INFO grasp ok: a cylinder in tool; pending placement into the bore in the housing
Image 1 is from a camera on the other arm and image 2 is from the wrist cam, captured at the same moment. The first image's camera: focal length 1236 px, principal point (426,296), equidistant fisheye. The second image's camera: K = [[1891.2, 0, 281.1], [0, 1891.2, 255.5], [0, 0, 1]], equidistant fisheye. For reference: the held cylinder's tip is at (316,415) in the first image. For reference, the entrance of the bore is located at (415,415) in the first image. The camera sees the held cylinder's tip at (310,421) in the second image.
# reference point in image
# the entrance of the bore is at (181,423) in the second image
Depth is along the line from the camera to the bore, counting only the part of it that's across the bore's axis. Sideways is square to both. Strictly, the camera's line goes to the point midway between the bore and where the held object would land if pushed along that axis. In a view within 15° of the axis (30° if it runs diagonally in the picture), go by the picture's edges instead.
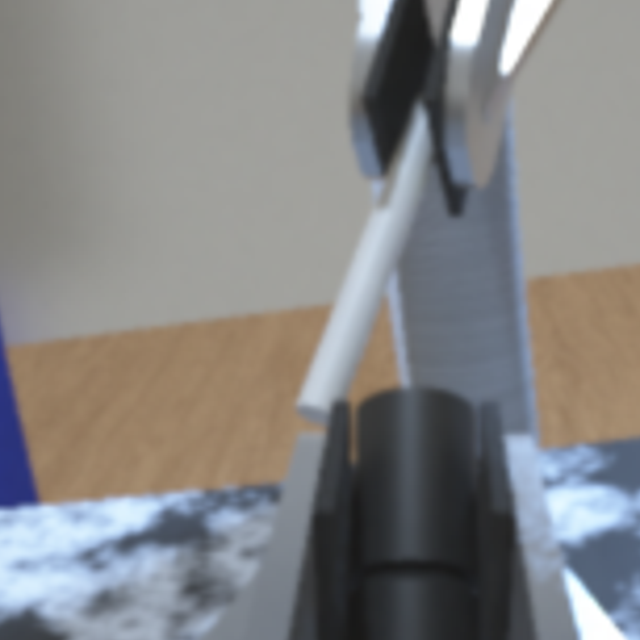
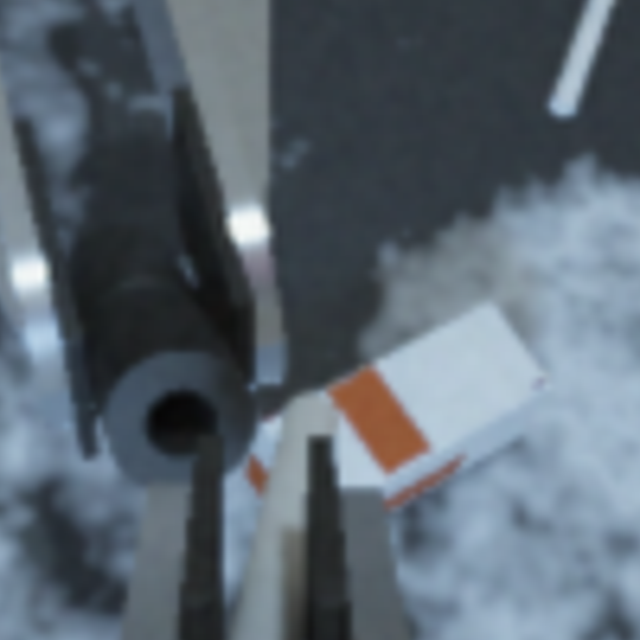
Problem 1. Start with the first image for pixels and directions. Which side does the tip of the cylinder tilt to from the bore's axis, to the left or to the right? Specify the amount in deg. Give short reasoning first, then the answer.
Tip at (316,415)
30 mm back along its center line: (398,199)
If it were straight, that would be at (329,197)
The difference has a component of 70.0 px to the right
At about 8.18 px/mm, that's 70.0 / 8.18 = 8.6 mm
Its rear end leans asin(8.6 / 30) = 17° that way, so its tip points to the left
Answer: 17 deg left
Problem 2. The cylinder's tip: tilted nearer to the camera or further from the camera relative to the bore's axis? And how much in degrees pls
4 deg further
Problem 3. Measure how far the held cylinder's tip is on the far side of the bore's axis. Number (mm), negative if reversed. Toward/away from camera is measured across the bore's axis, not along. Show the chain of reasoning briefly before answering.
The first image: tip at (316,415), bore at (415,415)
The second image: tip at (310,421), bore at (181,423)
Let g be the gap along the axis, d the offset away from the first image's camera, and s the offset to the right in the first image
s ≈ -10.8 mm
In the first image it looks -0.2 mm out along the axis: 0.89 g - 0.45 d - 0.02 s = -0.2
In the second image it looks 4.2 mm out along the axis: 0.4 g + 0.91 d - 0.14 s = 4.2
Solving: g = 0.8 mm, d = 2.6 mm
Answer: 2.6
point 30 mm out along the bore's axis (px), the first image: (417,193)
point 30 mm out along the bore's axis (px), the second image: (248,578)
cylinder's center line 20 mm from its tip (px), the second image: (291,517)
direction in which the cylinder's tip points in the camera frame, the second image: [0.09, -0.28, 0.96]
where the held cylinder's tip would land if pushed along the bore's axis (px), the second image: (308,417)
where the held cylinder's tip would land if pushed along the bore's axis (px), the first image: (315,422)
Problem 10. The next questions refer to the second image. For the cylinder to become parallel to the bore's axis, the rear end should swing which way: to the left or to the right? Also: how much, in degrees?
15 deg right
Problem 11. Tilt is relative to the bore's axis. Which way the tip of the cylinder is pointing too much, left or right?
It points too much to the right.
